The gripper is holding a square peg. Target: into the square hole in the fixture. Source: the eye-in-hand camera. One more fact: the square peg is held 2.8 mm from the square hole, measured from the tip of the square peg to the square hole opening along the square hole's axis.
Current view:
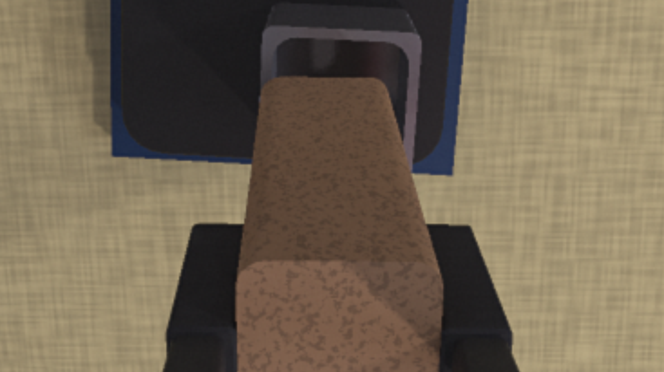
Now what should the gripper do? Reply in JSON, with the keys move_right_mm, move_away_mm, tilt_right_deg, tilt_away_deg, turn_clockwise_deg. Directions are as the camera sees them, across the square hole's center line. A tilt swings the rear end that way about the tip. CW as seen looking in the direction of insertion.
{"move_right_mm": 3.2, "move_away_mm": -6.1, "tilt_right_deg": -2, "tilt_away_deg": -4, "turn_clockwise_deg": 2}
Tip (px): (324, 135)
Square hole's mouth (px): (338, 105)
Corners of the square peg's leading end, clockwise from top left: (260, 77), (388, 77), (384, 192), (262, 191)
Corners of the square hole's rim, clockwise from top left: (272, 36), (411, 43), (401, 172), (268, 165)
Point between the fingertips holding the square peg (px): (331, 244)
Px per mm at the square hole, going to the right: 4.5
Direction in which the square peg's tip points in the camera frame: [0.02, -0.28, 0.96]
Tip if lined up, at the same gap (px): (338, 109)
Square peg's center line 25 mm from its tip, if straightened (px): (323, 182)
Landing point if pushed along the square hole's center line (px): (324, 131)
